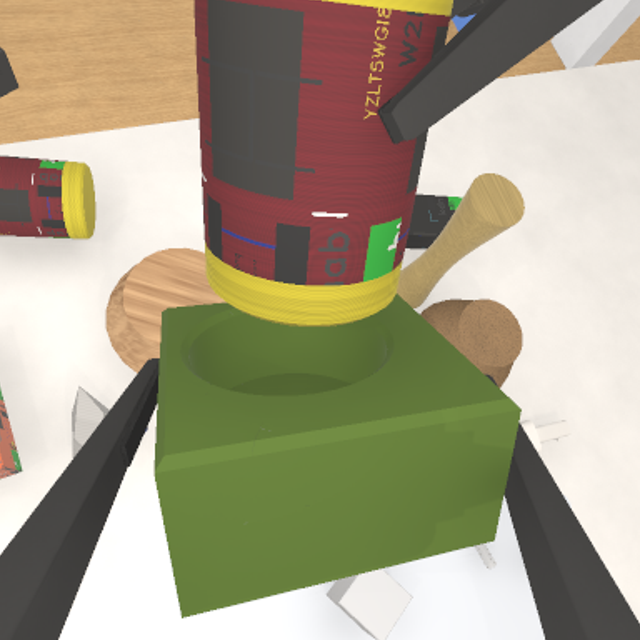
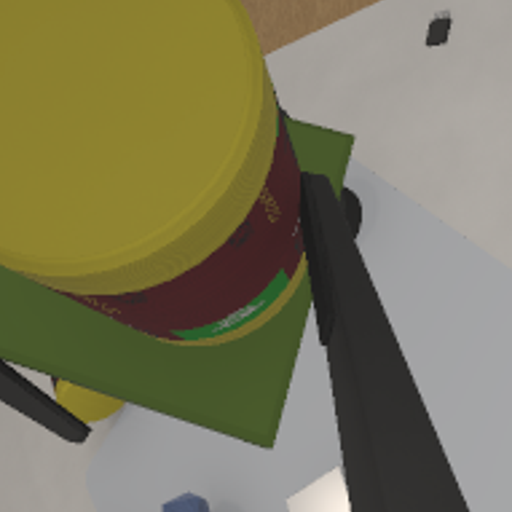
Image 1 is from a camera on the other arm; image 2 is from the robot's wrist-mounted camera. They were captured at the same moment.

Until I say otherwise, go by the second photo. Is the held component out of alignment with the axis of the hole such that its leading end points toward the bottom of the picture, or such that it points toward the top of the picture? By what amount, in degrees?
0°
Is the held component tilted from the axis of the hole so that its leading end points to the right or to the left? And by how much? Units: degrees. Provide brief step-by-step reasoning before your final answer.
Leading end at [200, 231]
50 mm back along its center line: [142, 164]
If it were straight, that would be at [187, 161]
The difference has a component of 45.4 px to the left
At about 5.41 px/mm, that's 45.4 / 5.41 = 8.4 mm
Its back end leans asin(8.4 / 50) = 10° that way, so its leading end points to the right
Final answer: 10° right
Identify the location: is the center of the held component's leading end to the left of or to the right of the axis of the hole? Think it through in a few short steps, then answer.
Leading end at [200, 231], hole at [190, 221]
Gap along the axis ≈ 16.3 mm
Pushed straight in, it lands at [203, 247]
Its miss has a component of 12.0 px to the right
Scale that way ≈ 3.83 px/mm
Offset = 12.0 / 3.83 = 3.1 mm
Final answer: right
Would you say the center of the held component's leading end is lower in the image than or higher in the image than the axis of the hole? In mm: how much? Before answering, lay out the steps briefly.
Leading end at [200, 231], hole at [190, 221]
Gap along the axis ≈ 16.3 mm
Pushed straight in, it lands at [203, 247]
Its miss has a component of 26.0 px toward the bottom of the picture
Scale that way ≈ 3.74 px/mm
Offset = 26.0 / 3.74 = 7.0 mm
Final answer: 7.0 mm lower
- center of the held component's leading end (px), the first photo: [303, 279]
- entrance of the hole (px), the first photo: [289, 339]
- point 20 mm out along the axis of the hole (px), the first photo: [286, 274]
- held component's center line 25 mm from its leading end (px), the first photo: [309, 194]
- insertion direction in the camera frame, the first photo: [-0.01, 0.90, 0.44]
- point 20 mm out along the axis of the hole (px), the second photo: [186, 199]
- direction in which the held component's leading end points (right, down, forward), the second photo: [0.22, 0.36, 0.91]
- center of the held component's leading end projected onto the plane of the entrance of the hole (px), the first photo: [304, 329]
